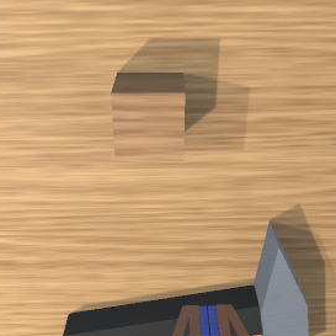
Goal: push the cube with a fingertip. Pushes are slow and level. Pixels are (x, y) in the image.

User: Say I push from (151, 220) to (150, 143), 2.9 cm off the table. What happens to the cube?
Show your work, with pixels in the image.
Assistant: In the image, it goes mostly up.
The center of mass is at (149, 115). Projected to the push's height, it's at (149, 123).
The push's line passes through the center of mass.
Pushing up, through the center of mass, slides it with almost no turn.
Answer: It slides along with almost no turn.
